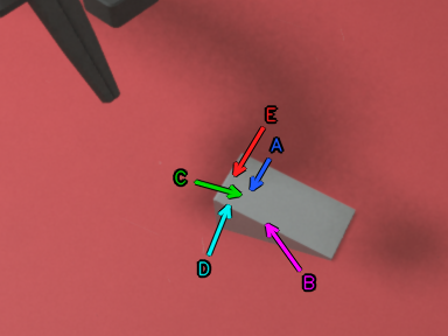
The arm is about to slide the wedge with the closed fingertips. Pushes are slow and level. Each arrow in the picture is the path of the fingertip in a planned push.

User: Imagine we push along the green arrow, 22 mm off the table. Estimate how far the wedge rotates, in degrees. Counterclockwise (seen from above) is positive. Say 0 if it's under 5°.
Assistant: 0

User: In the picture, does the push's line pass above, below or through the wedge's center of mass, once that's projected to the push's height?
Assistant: Through it

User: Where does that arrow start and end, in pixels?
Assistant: From (196, 182) to (239, 194)
